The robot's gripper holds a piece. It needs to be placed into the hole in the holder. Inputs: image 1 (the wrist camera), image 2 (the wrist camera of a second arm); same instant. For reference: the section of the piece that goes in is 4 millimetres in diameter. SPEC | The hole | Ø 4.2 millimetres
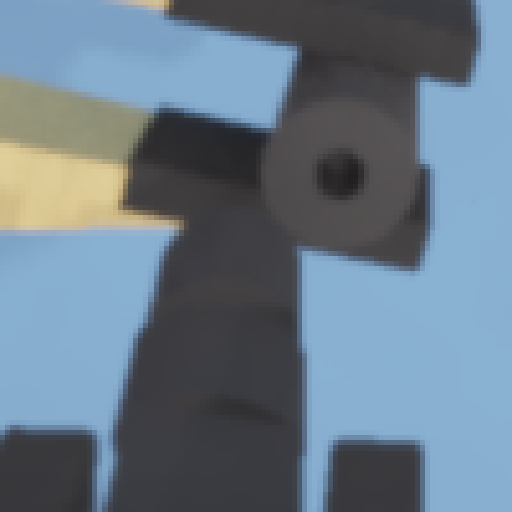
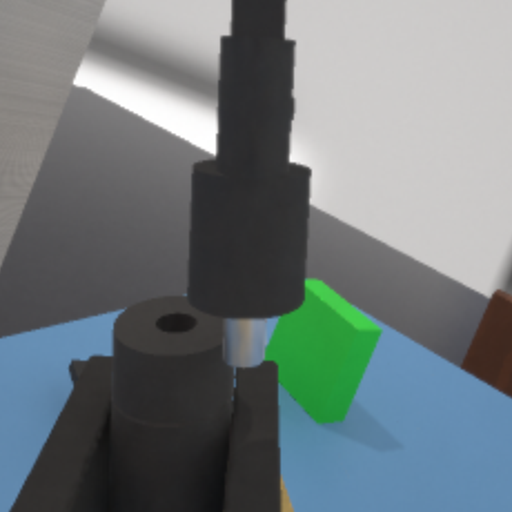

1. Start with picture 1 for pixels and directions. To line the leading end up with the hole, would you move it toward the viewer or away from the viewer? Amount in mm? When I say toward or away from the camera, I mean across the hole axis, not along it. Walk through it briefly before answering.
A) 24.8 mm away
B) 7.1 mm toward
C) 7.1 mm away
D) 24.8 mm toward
Picture 1: leading end at (235, 240), hole at (340, 174)
Picture 2: leading end at (243, 358), hole at (176, 322)
Let g be the gap along the axis, d the offset away from picture 1's camera, and s the offset to the right in picture 1
s ≈ -6.9 mm
In picture 1 it looks 6.2 mm out along the axis: 0.36 g + 0.93 d + 0.07 s = 6.2
In picture 2 it looks -3.3 mm out along the axis: 0.89 g - 0.05 d + 0.46 s = -3.3
Solving: g = 0.3 mm, d = 7.1 mm
Answer: B
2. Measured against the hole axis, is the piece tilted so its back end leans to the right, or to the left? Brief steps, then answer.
Leading end at (235, 240)
30 mm back along its center line: (209, 448)
If it were straight, that would be at (169, 448)
The difference has a component of 38.5 px to the right
At about 16.8 px/mm, that's 38.5 / 16.8 = 2.3 mm
Its back end leans asin(2.3 / 30) = 4° that way, so its leading end points to the left
Answer: Right
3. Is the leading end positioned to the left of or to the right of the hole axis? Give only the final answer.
Left
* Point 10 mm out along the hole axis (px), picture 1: (332, 224)
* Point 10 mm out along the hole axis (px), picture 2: (180, 231)
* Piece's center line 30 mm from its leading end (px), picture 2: (258, 38)
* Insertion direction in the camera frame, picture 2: [-0.07, 0.99, 0.15]
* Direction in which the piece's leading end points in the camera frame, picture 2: [-0.05, 1.00, 0.08]
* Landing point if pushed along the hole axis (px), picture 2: (243, 360)
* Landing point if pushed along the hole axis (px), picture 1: (235, 239)
